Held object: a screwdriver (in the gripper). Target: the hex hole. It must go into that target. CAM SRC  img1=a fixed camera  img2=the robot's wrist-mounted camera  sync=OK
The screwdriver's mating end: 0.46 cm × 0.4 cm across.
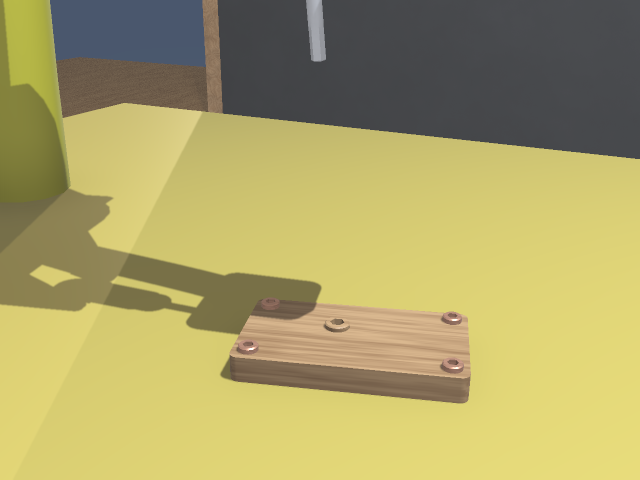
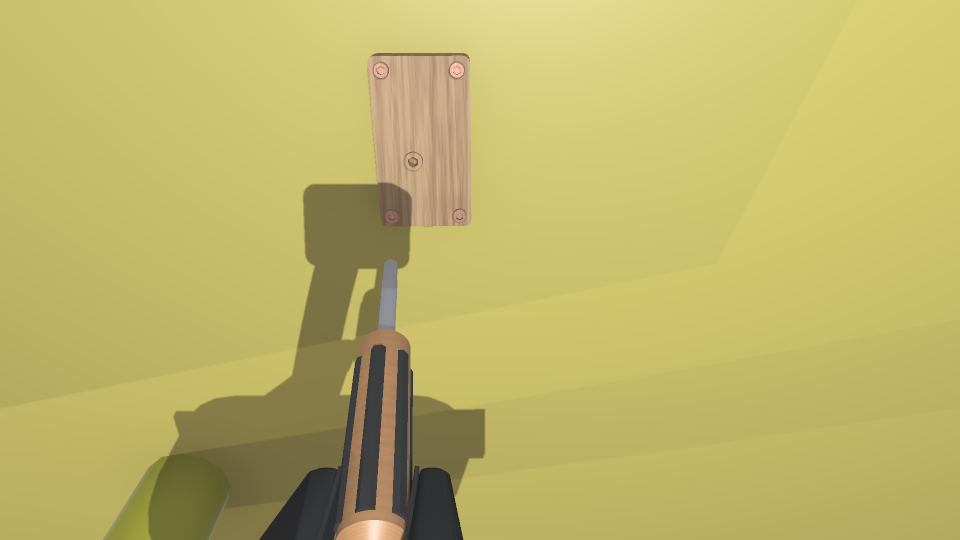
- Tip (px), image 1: [318, 60]
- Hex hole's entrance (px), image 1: [337, 321]
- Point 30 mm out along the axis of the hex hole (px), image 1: [338, 240]
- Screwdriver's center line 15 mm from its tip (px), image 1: [314, 8]
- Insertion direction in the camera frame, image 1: [0.00, 0.93, 0.37]
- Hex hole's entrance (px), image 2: [413, 162]
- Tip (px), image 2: [391, 264]
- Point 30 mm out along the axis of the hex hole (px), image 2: [407, 184]
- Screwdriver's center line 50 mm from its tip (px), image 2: [384, 368]
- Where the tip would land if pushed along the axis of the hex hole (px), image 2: [412, 177]
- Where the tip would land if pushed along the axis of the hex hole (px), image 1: [317, 319]
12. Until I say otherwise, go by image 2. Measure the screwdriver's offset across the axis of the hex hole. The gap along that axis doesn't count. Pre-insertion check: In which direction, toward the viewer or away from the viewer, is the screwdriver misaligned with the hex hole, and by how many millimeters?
Away from the viewer, 6.8 mm
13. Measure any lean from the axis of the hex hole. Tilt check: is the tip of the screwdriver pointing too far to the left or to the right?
left
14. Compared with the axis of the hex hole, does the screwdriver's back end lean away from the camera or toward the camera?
Away
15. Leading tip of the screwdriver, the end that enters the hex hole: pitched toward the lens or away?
Toward the lens
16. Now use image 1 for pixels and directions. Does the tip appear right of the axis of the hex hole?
No
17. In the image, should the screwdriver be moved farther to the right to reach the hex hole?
Yes
